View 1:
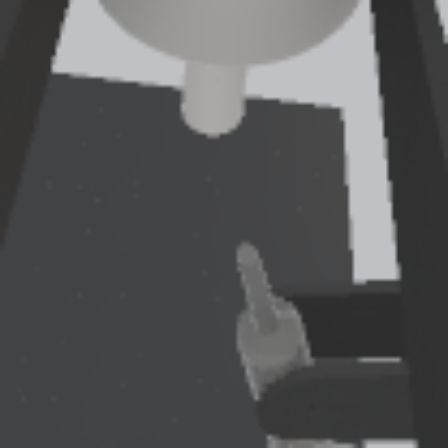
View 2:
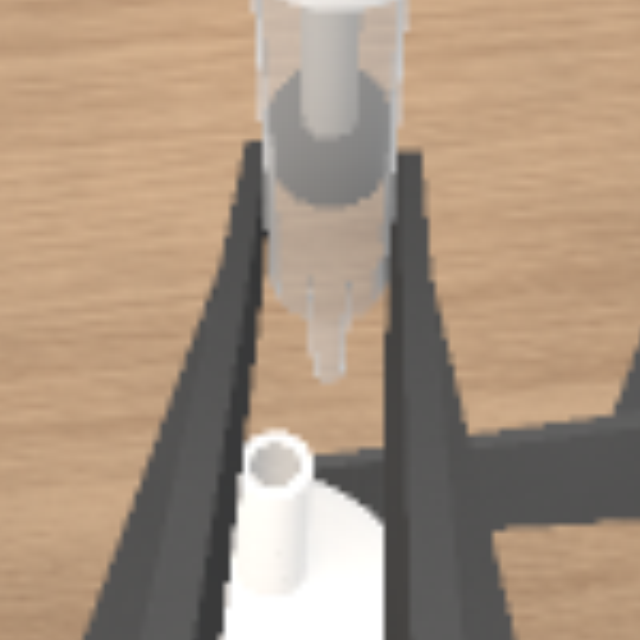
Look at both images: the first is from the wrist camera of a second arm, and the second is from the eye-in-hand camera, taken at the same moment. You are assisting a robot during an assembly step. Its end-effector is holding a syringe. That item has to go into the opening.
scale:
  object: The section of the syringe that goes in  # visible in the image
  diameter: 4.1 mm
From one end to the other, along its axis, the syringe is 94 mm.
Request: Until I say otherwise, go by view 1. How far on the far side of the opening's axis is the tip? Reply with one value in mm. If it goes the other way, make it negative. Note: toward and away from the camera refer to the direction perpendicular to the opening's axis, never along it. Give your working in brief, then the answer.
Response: View 1: tip at (246, 254), opening at (212, 108)
View 2: tip at (328, 368), opening at (275, 465)
Let g be the gap along the axis, d the offset away from view 1's camera, and s the offset to the right in view 1
s ≈ 7.4 mm
In view 1 it looks 19.7 mm out along the axis: 0.64 g - 0.77 d + 0.03 s = 19.7
In view 2 it looks 5.2 mm across the axis (right is positive): -0.98 d + 0.22 s = 5.2
Solving: g = 26.0 mm, d = -3.6 mm
So: -3.6
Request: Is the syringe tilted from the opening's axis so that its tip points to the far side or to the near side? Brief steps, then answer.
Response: Tip at (246, 254)
50 mm back along its center line: (292, 412)
If it were straight, that would be at (224, 437)
The difference has a component of 29.0 px to the far side
At about 6.39 px/mm, that's 29.0 / 6.39 = 4.5 mm
Its back end leans asin(4.5 / 50) = 5° that way, so its tip points to the near side
So: near side
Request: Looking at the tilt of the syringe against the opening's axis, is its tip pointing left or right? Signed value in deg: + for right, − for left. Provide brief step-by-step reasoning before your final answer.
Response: Tip at (246, 254)
50 mm back along its center line: (292, 412)
If it were straight, that would be at (224, 437)
The difference has a component of 66.2 px right
At about 5.72 px/mm, that's 66.2 / 5.72 = 11.6 mm
Its back end leans asin(11.6 / 50) = 13° that way, so its tip points left
So: -13
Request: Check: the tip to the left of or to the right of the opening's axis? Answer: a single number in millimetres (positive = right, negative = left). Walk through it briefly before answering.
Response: Tip at (246, 254), opening at (212, 108)
Gap along the axis ≈ 26.0 mm
Pushed straight in, it lands at (261, 136)
Its miss has a component of 51.4 px right
Scale that way ≈ 6.99 px/mm
Offset = 51.4 / 6.99 = 7.4 mm
So: 7.4
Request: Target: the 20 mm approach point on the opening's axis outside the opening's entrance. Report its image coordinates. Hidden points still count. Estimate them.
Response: (204, 200)
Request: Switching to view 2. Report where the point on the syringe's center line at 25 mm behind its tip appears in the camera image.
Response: (329, 254)
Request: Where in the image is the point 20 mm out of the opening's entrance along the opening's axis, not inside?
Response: (279, 354)
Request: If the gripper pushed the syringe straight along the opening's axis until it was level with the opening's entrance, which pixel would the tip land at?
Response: (318, 515)
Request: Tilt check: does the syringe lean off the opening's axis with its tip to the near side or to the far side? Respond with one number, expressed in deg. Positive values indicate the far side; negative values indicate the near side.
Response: 14
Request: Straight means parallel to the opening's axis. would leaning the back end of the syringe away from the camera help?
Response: yes
